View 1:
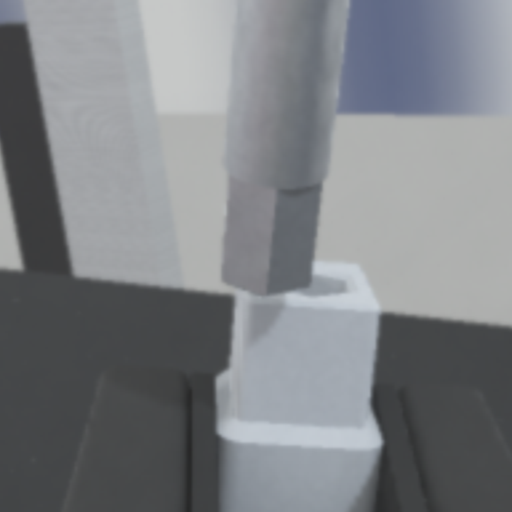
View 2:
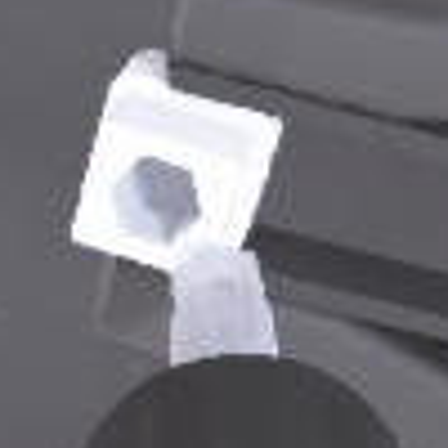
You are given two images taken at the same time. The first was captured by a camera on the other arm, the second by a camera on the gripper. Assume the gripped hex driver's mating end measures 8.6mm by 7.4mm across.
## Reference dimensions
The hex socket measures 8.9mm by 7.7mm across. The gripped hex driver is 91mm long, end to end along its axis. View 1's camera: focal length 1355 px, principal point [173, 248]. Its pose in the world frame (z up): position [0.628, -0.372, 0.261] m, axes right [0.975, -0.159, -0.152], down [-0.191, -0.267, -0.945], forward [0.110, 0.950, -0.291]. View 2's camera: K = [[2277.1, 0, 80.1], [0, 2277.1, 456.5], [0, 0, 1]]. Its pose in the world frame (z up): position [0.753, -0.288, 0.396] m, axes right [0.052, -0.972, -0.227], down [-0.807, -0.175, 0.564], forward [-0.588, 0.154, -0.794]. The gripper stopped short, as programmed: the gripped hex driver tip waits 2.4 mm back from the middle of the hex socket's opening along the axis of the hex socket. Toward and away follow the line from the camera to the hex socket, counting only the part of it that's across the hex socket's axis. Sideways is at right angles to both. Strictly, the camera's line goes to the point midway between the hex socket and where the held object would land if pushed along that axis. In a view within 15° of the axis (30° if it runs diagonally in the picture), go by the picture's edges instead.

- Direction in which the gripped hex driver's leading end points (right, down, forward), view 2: [0.02, -0.43, 0.90]
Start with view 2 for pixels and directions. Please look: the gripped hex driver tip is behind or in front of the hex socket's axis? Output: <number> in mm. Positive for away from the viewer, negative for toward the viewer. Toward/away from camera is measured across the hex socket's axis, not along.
+3.1
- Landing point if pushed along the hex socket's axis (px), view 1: [262, 303]
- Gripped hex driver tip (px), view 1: [264, 276]
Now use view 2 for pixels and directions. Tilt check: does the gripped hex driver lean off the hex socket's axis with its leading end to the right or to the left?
Left
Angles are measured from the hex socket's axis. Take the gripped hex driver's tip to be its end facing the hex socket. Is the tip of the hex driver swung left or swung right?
It's swung left.
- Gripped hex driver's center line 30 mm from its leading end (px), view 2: [231, 425]
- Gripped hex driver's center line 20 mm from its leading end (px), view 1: [287, 47]
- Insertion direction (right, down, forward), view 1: [-0.06, 0.96, 0.28]
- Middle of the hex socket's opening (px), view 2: [154, 202]
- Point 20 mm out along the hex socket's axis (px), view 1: [328, 57]
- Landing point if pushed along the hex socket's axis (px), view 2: [222, 274]
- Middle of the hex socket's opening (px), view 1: [306, 280]
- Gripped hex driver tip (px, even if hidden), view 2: [218, 282]
